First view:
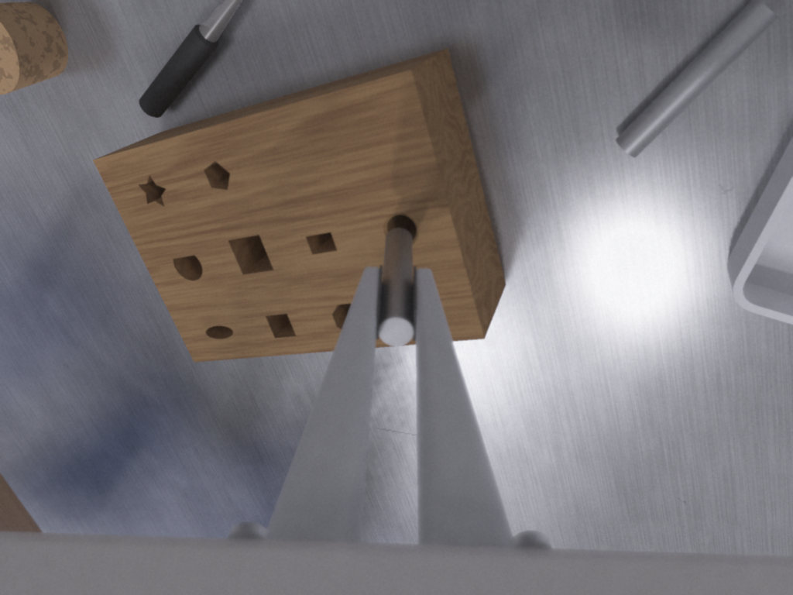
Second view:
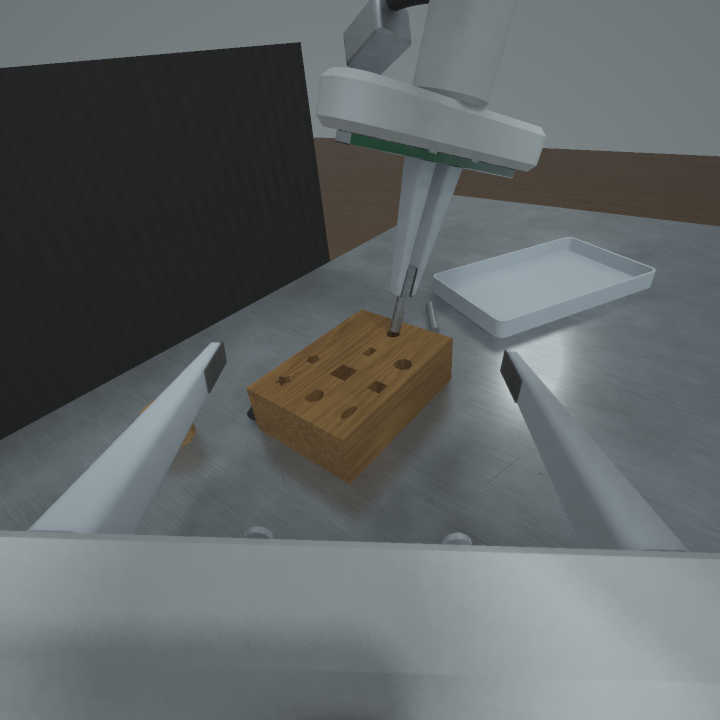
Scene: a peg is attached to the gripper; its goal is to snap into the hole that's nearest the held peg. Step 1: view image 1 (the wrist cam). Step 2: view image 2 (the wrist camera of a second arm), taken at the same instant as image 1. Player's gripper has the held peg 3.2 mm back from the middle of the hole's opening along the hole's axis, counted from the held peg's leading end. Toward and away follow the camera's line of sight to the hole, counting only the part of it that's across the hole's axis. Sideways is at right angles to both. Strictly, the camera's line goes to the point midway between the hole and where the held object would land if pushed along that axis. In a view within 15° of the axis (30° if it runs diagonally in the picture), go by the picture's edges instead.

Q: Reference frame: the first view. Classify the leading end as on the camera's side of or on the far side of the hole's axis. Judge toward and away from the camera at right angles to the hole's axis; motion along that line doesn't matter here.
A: far side
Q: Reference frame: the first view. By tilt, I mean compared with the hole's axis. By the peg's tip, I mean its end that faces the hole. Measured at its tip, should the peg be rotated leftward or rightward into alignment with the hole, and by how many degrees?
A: Rightward, 15°
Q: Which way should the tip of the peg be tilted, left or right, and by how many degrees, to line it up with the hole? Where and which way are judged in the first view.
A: Right, 15 degrees
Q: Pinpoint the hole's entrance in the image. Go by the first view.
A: [400, 230]
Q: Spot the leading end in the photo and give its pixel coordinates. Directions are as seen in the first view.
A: [398, 240]
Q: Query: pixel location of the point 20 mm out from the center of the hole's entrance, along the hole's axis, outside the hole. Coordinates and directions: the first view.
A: [377, 258]
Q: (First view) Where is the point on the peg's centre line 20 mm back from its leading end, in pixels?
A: [397, 273]
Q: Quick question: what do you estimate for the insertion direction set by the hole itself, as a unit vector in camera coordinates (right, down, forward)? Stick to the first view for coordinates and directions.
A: [0.33, -0.48, 0.82]
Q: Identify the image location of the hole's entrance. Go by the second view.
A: [393, 333]
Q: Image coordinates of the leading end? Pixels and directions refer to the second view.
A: [394, 330]
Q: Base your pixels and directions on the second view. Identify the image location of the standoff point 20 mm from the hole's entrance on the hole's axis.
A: [391, 309]
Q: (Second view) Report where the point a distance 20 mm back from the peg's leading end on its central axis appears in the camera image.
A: [401, 304]
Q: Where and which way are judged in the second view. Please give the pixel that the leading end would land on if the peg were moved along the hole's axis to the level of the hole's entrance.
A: [395, 334]
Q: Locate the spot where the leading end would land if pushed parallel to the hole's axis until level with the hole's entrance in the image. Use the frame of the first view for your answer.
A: [402, 235]
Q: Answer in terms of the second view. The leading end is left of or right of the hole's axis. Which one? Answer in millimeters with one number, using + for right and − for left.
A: 1.4
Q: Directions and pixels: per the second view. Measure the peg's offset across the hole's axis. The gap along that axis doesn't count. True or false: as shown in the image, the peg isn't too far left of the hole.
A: True
